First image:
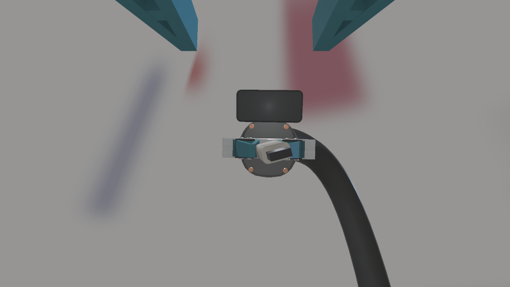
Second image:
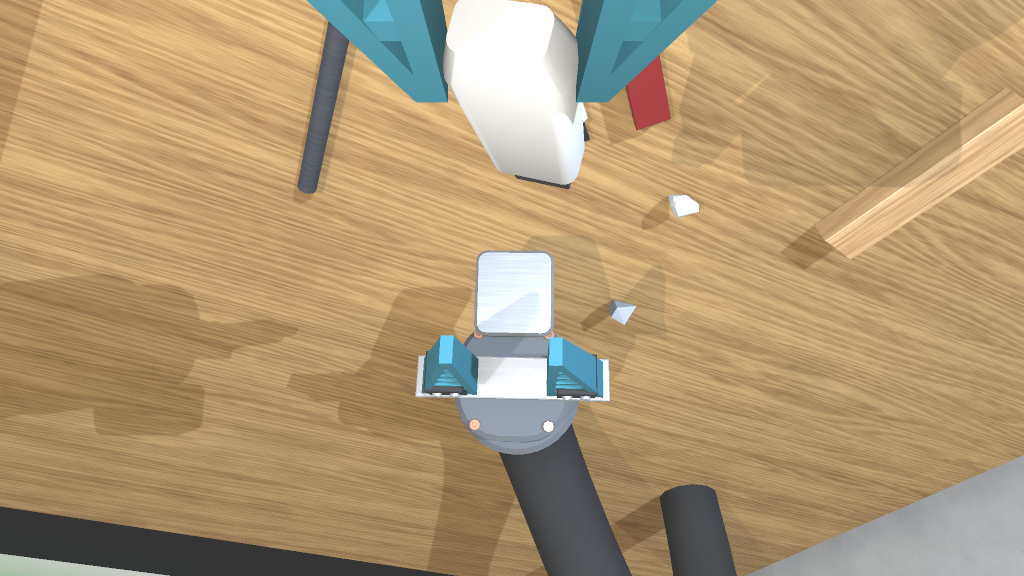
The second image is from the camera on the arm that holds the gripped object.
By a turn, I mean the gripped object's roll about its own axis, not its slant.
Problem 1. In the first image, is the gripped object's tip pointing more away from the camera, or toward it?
toward
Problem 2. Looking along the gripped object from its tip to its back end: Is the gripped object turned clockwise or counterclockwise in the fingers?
counterclockwise
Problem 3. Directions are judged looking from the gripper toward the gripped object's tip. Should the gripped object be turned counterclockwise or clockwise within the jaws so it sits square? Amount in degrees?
15° counterclockwise
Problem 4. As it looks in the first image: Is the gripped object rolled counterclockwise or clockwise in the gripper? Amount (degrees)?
15° counterclockwise
